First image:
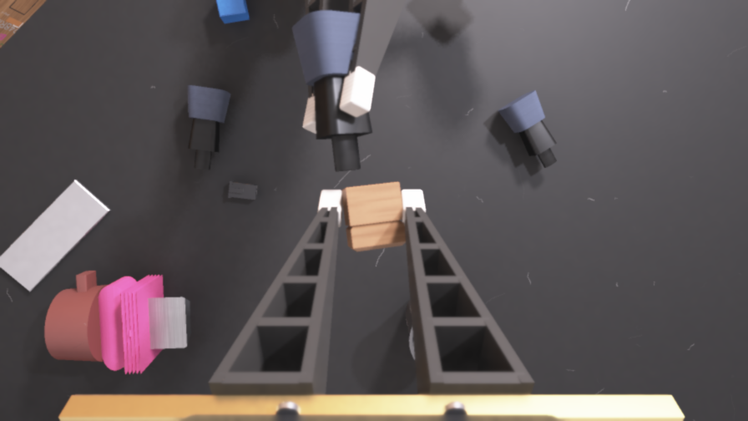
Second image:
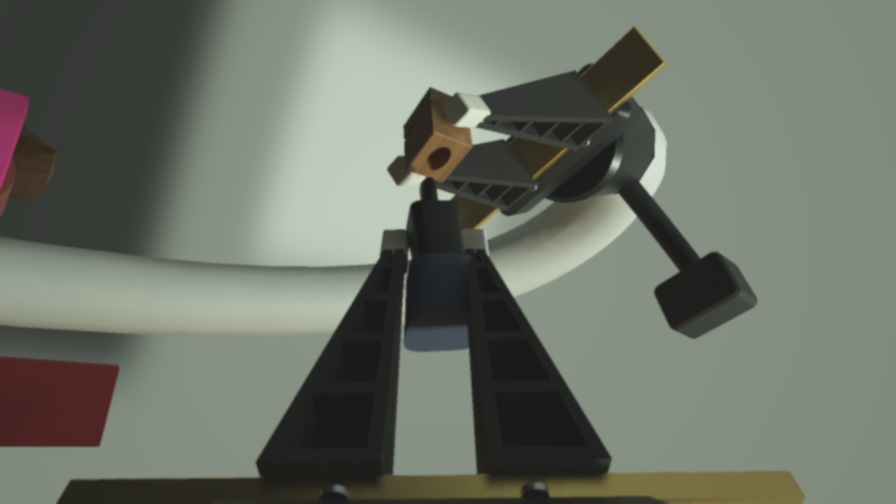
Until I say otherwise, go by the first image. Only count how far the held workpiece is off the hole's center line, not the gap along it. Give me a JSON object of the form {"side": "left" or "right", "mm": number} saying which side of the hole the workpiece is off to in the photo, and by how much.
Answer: {"side": "left", "mm": 7}
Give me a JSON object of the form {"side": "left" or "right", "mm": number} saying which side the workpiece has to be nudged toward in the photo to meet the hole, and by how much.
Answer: {"side": "right", "mm": 7}
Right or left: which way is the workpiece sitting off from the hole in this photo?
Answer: left
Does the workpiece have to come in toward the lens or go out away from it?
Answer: out
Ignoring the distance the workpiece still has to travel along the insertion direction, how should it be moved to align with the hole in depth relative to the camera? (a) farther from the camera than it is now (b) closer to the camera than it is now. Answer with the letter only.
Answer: a
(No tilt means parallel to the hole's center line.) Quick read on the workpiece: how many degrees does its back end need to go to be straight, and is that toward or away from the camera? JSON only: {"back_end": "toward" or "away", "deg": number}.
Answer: {"back_end": "away", "deg": 3}
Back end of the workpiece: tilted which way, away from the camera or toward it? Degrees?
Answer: Toward the camera, 3°
